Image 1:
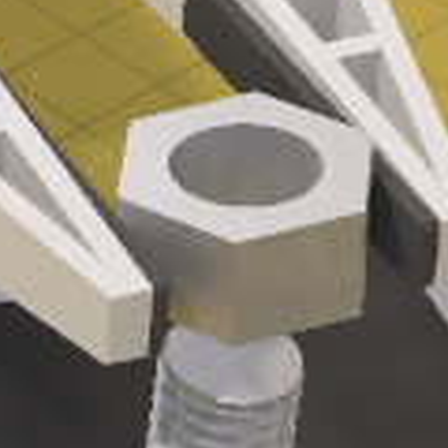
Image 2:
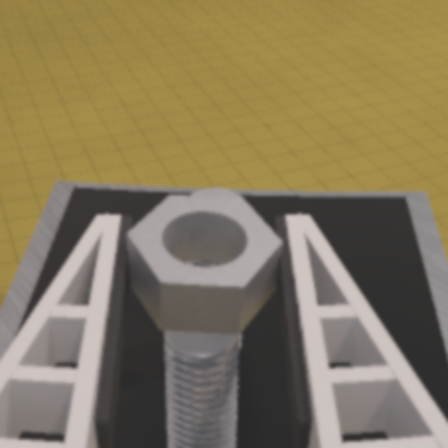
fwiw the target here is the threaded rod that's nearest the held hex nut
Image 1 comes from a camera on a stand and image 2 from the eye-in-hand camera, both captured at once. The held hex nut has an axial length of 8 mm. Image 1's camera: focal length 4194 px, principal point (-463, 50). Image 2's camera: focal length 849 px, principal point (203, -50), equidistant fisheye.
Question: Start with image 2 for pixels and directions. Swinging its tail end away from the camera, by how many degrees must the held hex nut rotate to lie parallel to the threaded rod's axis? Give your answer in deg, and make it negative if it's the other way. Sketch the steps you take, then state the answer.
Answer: Lower end at (201, 288)
10 mm back along its center line: (205, 229)
If it were straight, that would be at (201, 223)
The difference has a component of 5.5 px towards the camera
At about 4.64 px/mm, that's 5.5 / 4.64 = 1.2 mm
Its tail end leans asin(1.2 / 10) = 7° that way, so its lower end points away from the camera
Answer: 7

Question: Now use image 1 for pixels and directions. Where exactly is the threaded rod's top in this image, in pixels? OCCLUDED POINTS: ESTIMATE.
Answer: (232, 354)

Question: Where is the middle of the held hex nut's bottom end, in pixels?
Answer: (243, 271)

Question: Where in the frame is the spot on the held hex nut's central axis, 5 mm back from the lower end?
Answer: (244, 209)

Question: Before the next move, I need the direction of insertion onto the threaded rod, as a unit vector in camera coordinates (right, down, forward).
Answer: [-0.01, 0.80, 0.60]

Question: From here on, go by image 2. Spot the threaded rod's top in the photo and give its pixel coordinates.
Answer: (201, 331)

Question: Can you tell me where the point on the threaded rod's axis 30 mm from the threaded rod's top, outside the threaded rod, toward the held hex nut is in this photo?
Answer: (202, 129)

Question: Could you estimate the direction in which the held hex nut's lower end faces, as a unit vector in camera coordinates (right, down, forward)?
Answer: [-0.04, 0.93, 0.38]

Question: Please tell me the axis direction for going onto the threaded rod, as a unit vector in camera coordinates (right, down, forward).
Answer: [0.00, 0.96, 0.27]

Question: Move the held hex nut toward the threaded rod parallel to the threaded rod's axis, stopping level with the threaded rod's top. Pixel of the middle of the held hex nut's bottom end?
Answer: (201, 331)

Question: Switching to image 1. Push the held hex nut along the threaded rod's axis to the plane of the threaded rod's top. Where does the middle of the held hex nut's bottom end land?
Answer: (231, 354)

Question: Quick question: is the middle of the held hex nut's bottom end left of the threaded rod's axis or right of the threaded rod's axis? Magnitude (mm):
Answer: 0.0 mm

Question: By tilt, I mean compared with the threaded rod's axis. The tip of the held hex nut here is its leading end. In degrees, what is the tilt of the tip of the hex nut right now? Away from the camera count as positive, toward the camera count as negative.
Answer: -4°

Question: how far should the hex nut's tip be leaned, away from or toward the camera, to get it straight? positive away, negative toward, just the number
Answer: +4°
